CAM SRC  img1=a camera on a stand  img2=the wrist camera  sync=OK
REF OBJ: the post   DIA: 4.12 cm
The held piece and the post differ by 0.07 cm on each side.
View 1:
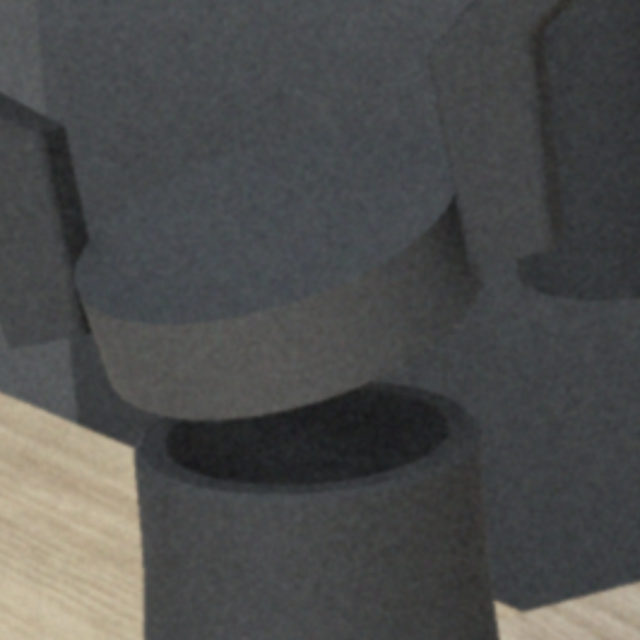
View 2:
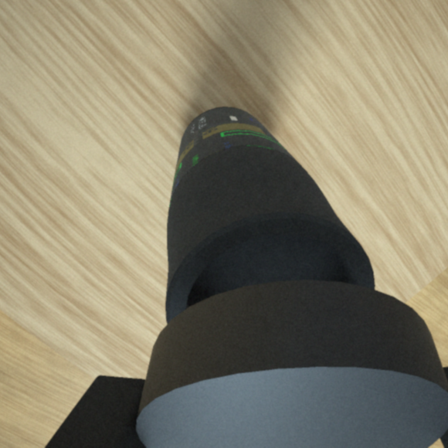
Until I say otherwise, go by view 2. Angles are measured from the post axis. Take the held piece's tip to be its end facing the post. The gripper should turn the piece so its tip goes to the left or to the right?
So the tip goes to the left.
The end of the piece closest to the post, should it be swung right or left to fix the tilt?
It should be swung left.
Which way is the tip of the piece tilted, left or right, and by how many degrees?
Right, 12 degrees
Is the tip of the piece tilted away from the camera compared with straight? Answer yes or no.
no
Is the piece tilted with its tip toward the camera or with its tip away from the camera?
It's tilted 9° with its tip toward the camera.
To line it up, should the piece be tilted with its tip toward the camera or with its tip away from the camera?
Tilt it 9° with its tip away from the camera.
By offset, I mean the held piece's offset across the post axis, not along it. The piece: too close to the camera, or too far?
Too far
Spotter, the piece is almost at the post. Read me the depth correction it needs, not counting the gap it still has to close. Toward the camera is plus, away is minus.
+1.6 mm
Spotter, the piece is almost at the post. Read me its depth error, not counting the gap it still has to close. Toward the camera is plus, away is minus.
-1.6 mm
